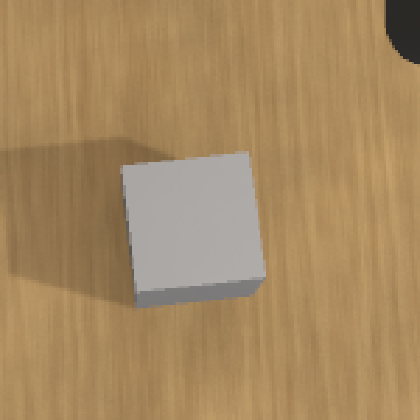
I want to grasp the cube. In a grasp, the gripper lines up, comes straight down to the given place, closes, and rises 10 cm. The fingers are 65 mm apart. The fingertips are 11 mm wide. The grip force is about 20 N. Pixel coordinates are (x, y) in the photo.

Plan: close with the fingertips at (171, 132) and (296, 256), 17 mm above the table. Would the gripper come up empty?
Yes
